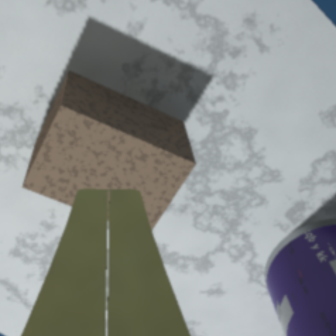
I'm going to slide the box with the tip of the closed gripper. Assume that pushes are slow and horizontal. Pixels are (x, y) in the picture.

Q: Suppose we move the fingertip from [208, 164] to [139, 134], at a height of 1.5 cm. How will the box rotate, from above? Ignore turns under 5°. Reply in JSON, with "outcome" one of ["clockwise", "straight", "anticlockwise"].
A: {"outcome": "anticlockwise"}
